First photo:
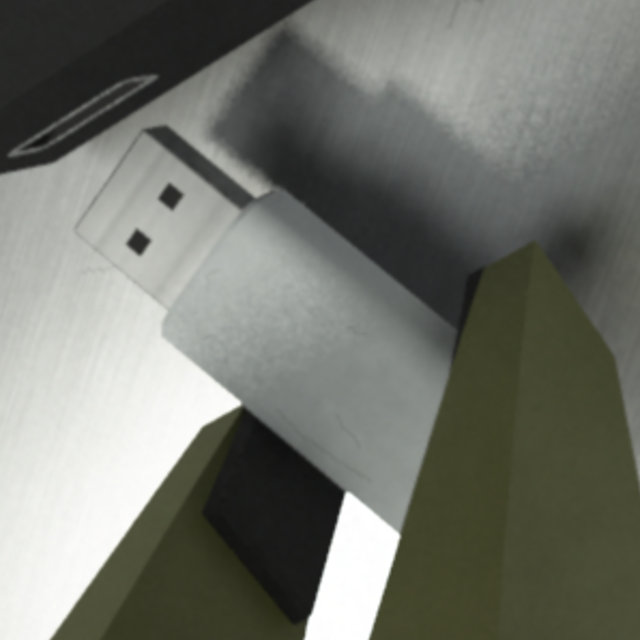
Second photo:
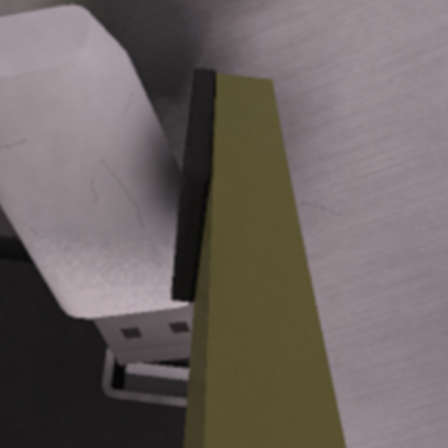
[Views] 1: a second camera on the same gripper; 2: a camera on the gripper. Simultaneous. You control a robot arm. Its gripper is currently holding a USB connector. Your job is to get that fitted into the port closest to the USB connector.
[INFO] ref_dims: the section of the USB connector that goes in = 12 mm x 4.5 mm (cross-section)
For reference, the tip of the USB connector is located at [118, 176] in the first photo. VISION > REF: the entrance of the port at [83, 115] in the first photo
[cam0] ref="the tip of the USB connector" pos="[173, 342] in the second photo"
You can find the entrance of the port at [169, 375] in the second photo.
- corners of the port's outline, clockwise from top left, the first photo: [15, 151], [124, 82], [150, 79], [44, 146]
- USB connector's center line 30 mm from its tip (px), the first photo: [373, 386]
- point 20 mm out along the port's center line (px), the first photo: [192, 306]
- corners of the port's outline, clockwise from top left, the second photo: [115, 348], [226, 361], [224, 403], [109, 389]
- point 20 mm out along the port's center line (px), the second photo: [184, 266]
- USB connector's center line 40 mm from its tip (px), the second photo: [41, 90]
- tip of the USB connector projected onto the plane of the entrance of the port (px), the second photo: [169, 375]
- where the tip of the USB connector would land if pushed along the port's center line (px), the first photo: [83, 115]
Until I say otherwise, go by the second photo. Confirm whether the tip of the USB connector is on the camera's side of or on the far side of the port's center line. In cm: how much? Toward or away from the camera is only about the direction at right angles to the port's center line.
0.00 cm
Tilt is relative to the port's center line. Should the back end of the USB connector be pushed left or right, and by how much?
Right, 22°
